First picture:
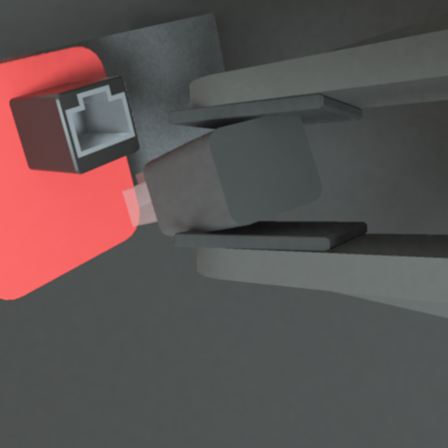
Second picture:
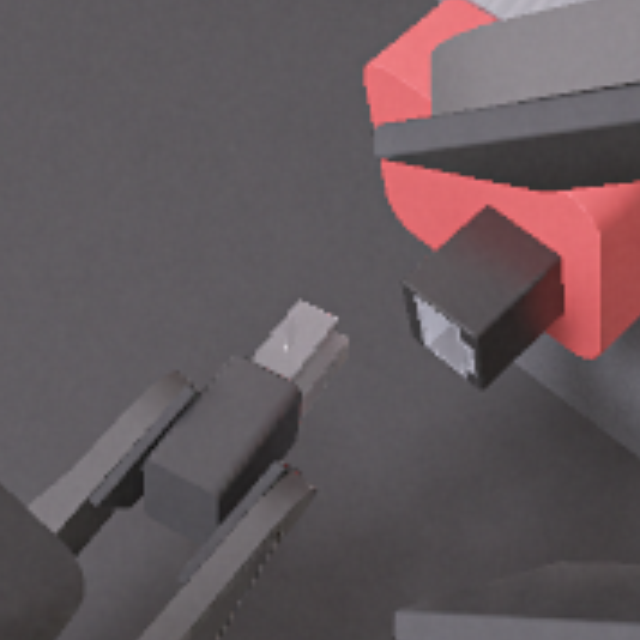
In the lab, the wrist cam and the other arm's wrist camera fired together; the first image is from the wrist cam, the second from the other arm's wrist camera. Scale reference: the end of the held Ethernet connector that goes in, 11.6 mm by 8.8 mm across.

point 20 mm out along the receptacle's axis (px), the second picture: (347, 424)
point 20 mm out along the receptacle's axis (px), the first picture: (171, 122)
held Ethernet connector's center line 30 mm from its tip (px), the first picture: (237, 175)
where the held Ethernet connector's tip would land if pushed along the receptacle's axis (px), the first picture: (115, 195)
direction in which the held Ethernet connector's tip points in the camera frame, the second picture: [0.45, -0.65, 0.61]
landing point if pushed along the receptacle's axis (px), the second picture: (374, 281)
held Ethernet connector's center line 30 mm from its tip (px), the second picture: (209, 468)
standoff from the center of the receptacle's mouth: 12.3 mm
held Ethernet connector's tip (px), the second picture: (316, 332)
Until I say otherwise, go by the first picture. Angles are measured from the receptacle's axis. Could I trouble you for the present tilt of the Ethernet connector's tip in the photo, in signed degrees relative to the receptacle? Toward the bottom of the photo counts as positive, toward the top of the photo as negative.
+11°
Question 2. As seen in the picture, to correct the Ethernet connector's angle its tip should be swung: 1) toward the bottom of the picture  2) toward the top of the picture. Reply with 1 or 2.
2
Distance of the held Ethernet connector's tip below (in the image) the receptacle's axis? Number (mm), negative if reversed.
13.8
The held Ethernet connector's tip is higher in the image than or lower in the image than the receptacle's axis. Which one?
lower
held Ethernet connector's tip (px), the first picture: (155, 200)
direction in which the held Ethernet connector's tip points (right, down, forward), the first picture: [-0.41, 0.15, 0.90]
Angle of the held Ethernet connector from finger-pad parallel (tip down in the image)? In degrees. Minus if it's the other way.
8
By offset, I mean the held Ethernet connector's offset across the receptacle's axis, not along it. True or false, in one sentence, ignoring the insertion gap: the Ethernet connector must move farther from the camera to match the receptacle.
False, it must not move farther from the camera.
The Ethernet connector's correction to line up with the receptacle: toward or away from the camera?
Toward
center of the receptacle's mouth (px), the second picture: (441, 337)
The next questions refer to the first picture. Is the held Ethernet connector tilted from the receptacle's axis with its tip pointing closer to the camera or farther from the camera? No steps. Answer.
farther
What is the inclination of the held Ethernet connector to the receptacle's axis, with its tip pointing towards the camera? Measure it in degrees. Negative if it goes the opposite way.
-20
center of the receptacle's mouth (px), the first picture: (101, 123)
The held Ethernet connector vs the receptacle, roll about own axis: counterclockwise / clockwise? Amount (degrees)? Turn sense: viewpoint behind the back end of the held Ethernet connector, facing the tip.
clockwise, 6°
